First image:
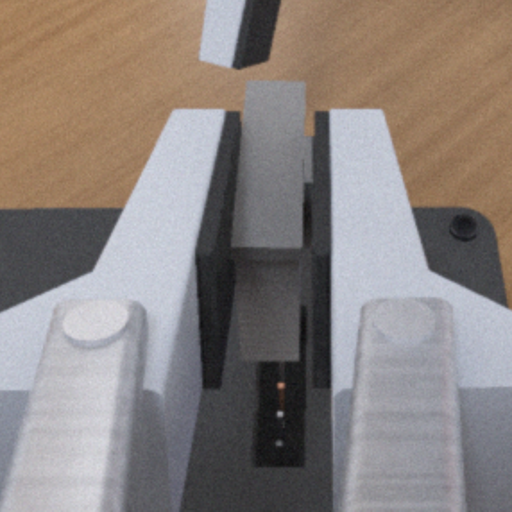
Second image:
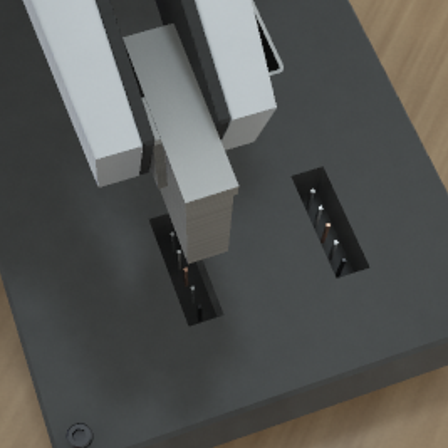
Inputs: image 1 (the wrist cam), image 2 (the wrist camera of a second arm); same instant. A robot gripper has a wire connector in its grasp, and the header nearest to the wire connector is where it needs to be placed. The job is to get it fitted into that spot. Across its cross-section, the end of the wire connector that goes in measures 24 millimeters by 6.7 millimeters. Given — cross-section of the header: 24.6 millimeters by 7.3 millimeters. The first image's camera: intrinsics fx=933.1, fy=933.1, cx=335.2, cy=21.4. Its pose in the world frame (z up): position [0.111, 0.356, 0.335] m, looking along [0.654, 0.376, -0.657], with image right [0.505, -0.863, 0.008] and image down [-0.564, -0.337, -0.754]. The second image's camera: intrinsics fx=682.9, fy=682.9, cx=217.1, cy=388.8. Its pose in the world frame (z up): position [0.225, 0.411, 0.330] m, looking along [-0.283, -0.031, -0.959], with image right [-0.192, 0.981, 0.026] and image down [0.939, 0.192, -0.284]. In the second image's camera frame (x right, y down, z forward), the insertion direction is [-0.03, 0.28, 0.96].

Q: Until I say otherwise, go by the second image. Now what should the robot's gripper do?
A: Tilt the wire connector's top 4° away from the viewer, pivoting on its bottom. Then slide it straight in.
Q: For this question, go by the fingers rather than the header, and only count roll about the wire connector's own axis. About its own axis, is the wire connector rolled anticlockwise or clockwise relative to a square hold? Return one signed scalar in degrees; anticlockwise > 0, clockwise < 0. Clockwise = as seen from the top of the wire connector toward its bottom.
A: 0
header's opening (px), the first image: (280,380)
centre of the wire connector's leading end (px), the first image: (274,276)
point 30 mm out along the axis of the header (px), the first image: (273,257)
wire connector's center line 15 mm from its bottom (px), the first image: (272,195)
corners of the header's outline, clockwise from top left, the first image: (259,305), (307,304), (304,467), (250,467)
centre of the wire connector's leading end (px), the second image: (182,192)
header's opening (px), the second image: (185,266)
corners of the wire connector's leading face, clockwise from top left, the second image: (139,135), (178,123), (227,251), (187,264)
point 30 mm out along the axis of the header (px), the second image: (181,177)
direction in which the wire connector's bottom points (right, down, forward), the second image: [-0.03, 0.22, 0.97]
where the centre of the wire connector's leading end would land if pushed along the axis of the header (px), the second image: (186,266)
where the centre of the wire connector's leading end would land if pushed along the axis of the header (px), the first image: (280,380)
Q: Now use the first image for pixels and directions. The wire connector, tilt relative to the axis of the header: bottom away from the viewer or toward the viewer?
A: toward
